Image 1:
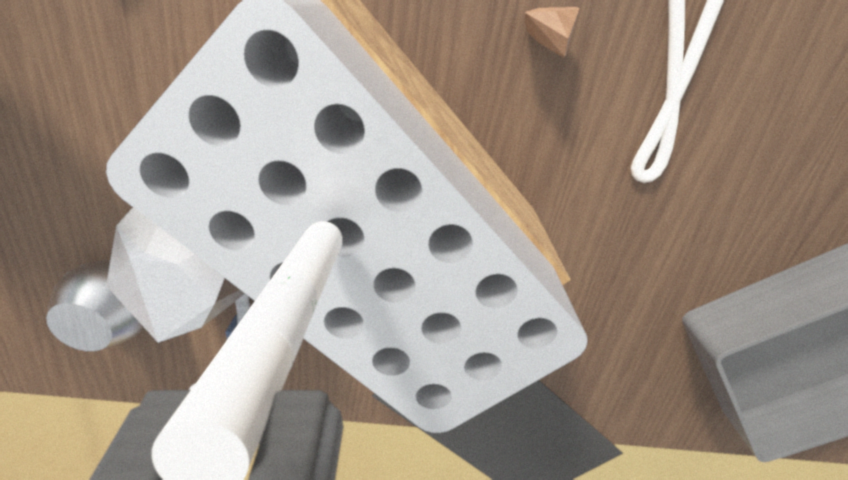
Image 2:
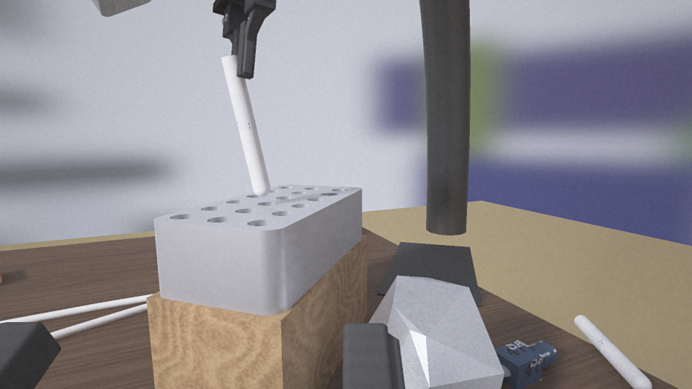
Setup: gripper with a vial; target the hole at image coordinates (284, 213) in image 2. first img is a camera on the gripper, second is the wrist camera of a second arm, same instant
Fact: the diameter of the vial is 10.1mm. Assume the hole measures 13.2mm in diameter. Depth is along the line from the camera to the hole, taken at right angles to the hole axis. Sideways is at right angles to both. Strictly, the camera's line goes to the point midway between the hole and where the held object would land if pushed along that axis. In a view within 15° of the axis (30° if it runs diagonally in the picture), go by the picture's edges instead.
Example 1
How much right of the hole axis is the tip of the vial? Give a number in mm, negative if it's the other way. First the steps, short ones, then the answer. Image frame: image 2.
Tip at [263, 196], hole at [284, 213]
Gap along the axis ≈ 5.3 mm
Pushed straight in, it lands at [264, 205]
Its miss has a component of 19.4 px left
Scale that way ≈ 1.8 px/mm
Offset = 19.4 / 1.8 = 10.8 mm
Answer: -10.8
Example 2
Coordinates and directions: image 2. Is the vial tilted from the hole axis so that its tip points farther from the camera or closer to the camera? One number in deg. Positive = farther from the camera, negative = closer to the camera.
1
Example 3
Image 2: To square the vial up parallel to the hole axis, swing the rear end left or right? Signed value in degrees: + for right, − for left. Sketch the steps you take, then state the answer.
Tip at [263, 196]
50 mm back along its center line: [243, 111]
If it were straight, that would be at [260, 110]
The difference has a component of 17.0 px left
At about 1.81 px/mm, that's 17.0 / 1.81 = 9.4 mm
Its rear end leans asin(9.4 / 50) = 11° that way, so its tip points right
Answer: 11
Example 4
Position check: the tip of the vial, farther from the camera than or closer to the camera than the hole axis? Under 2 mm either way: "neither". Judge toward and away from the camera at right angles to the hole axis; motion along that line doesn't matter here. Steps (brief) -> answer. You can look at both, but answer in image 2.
Image 2: tip at [263, 196], hole at [284, 213]
Image 1: tip at [326, 235], hole at [231, 231]
Let g be the gap along the axis, d the offset away from image 2's camera, and s the offset to the right in image 2
s ≈ -10.8 mm
In image 2 it looks 10.5 mm out along the axis: 0.98 g + 0.2 d + 0.01 s = 10.5
In image 1 it looks 20.0 mm across the axis (right is positive): 0.91 d + 0.41 s = 20.0
Solving: g = 5.3 mm, d = 26.8 mm
Answer: farther
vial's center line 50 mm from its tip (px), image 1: [276, 323]
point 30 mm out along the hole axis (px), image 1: [182, 291]
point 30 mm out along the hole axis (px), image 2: [282, 156]
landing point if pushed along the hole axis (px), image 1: [329, 226]
